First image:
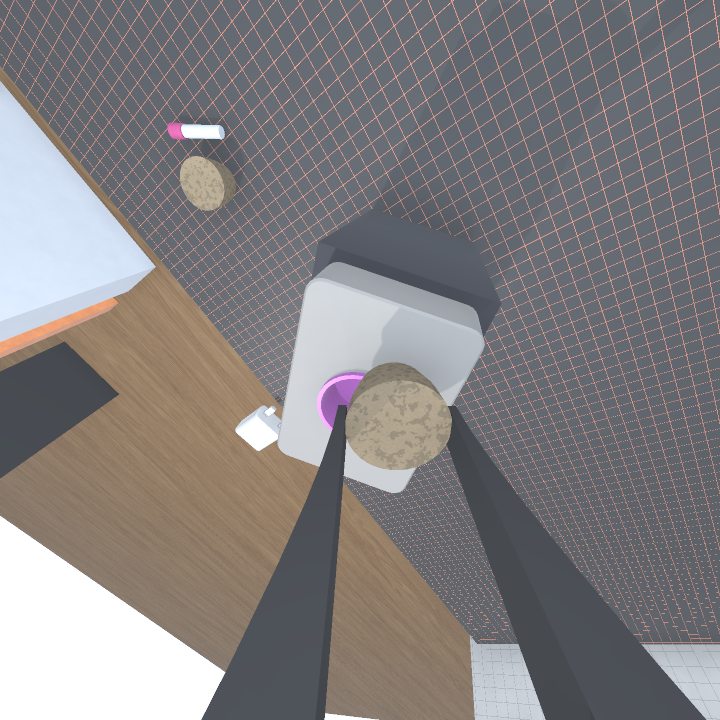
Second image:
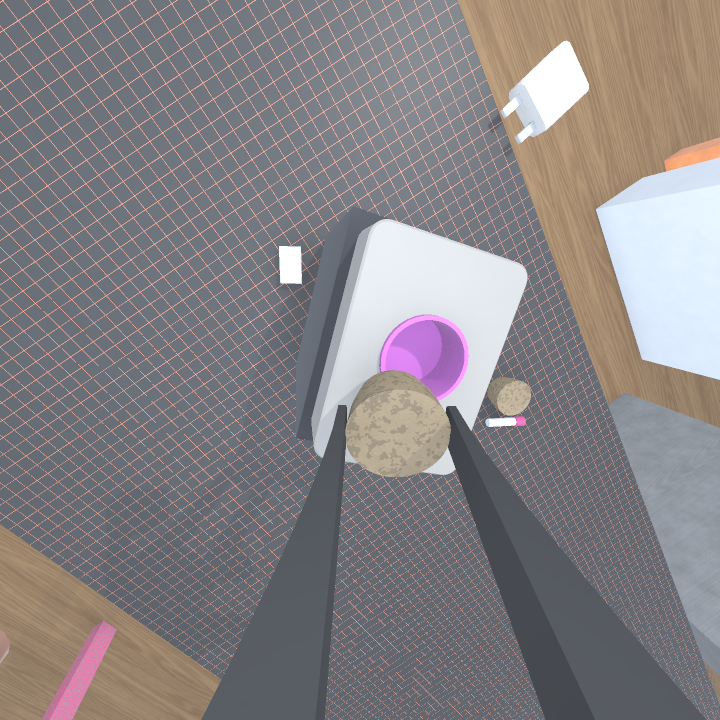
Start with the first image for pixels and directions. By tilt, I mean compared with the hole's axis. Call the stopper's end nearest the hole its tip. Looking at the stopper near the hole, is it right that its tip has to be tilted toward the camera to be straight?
Yes

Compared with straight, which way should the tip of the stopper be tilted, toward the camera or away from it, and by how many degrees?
Toward the camera, 10°

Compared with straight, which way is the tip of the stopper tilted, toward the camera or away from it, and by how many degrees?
Away from the camera, 10°

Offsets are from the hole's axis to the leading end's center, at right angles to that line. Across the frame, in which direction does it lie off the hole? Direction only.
right

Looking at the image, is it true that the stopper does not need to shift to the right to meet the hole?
Yes

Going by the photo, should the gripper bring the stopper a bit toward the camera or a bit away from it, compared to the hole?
A bit away from the camera, 17 mm.

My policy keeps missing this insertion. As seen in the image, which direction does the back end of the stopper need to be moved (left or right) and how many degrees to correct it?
Left, 10 degrees

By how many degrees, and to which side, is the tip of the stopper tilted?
10° to the left
